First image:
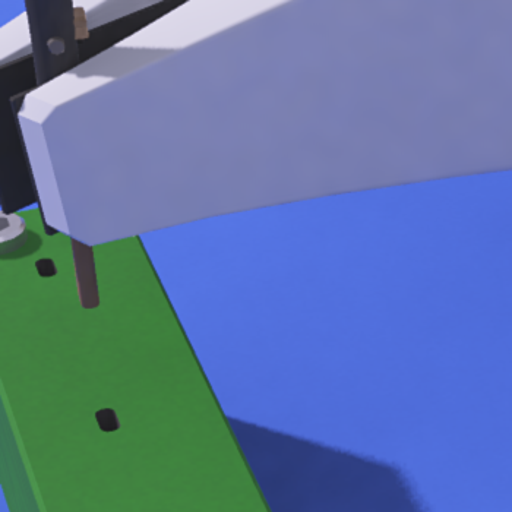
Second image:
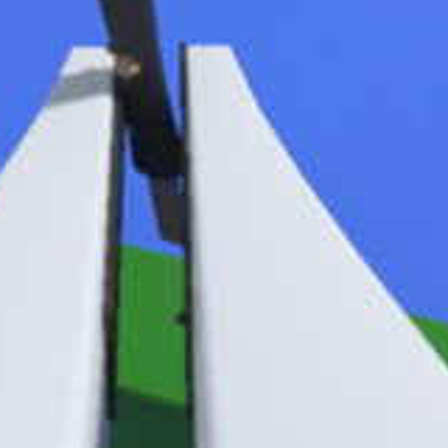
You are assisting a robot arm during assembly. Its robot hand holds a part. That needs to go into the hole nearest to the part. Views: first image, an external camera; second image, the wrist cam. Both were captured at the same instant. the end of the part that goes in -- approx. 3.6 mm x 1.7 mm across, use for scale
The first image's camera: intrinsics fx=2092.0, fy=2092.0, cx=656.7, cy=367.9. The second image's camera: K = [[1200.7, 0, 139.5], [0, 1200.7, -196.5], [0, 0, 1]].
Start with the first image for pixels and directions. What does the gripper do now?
Twist the part 5° anticlockwise, as seen from its rear end. Then slide it straight in.
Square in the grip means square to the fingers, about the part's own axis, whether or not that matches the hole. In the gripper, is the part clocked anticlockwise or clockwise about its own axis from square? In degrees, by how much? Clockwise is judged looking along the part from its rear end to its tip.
28° clockwise
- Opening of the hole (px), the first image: (107, 419)
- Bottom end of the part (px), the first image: (89, 298)
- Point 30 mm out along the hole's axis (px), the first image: (64, 137)
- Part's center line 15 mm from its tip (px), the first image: (69, 151)
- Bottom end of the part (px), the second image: (174, 237)
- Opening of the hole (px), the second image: (191, 320)
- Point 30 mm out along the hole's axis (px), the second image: (153, 127)
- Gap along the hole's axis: 13.6 mm
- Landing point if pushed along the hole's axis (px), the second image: (190, 320)
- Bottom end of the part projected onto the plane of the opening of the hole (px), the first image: (107, 420)
